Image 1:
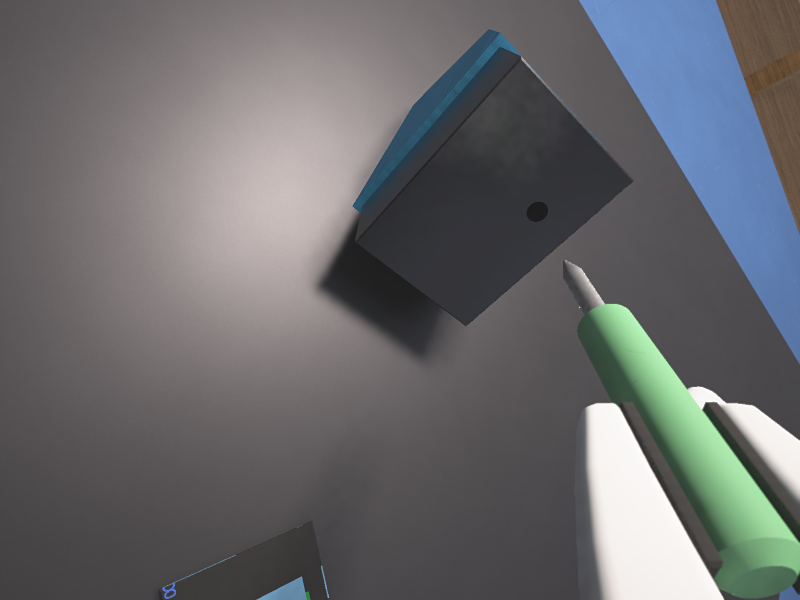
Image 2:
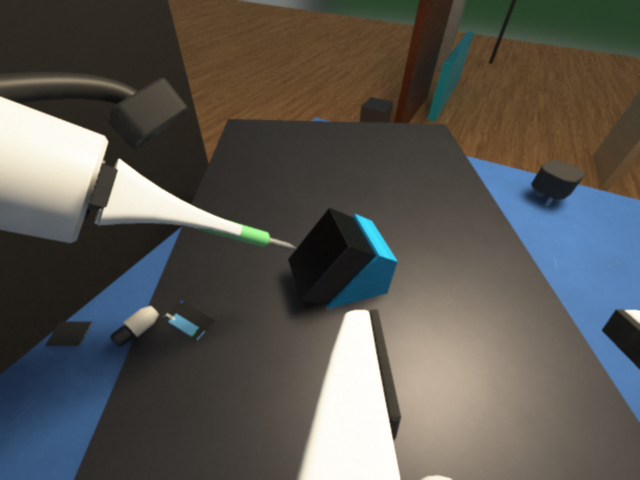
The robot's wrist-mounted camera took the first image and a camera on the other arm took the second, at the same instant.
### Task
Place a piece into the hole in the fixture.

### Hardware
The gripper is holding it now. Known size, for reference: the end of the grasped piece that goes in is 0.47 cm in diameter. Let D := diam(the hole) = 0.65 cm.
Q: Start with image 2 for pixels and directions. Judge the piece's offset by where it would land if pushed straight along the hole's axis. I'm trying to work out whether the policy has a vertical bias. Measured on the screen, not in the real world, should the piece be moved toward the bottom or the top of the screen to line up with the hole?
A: Top
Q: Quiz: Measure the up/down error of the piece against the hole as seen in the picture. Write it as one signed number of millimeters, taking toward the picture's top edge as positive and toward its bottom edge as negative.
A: -1.3 mm
